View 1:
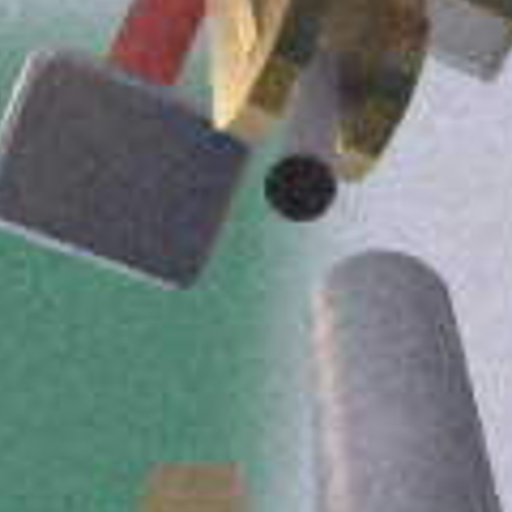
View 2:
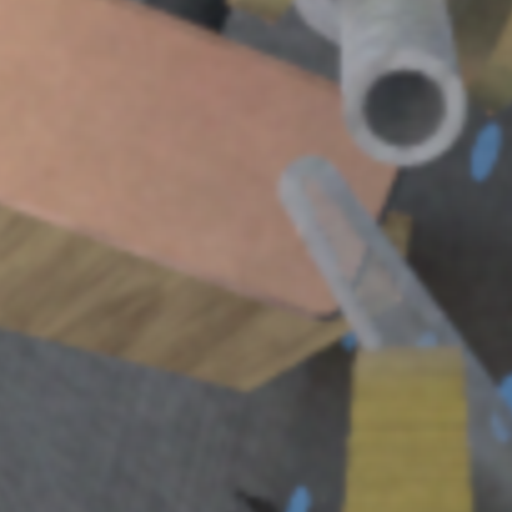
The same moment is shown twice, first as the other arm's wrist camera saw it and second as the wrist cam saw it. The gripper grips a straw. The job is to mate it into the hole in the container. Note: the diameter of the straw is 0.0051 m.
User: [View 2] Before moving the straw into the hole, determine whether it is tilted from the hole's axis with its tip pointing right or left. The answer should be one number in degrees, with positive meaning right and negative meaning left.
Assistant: -9

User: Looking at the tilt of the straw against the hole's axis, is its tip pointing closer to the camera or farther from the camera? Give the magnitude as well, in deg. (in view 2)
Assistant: Farther, 11 degrees

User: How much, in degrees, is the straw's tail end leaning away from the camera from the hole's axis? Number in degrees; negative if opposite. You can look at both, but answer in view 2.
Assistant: -11

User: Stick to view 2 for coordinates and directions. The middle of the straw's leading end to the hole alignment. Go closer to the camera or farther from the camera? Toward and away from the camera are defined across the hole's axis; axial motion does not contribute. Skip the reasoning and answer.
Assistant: Closer

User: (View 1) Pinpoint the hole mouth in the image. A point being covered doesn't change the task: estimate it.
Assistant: (379, 316)

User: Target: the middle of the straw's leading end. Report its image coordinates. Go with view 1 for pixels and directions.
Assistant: (300, 186)

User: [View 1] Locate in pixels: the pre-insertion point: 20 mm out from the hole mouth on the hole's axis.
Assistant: (362, 199)

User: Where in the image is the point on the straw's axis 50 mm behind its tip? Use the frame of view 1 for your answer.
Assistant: (313, 105)

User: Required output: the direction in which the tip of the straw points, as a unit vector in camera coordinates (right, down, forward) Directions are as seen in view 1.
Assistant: [-0.01, 0.11, -0.99]

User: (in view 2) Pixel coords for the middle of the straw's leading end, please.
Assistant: (310, 187)

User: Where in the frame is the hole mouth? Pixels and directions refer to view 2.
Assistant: (404, 108)

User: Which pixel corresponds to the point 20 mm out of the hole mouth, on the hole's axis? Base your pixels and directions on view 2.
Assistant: (417, 211)

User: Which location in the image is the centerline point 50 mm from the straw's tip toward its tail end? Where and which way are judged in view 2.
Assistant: (437, 385)

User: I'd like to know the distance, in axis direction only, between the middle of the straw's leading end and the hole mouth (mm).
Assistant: 5.6 mm

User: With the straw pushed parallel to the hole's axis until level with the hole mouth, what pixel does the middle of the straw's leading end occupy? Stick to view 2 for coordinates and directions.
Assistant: (310, 159)

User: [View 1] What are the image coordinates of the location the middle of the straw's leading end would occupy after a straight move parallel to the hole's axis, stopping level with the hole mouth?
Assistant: (302, 219)
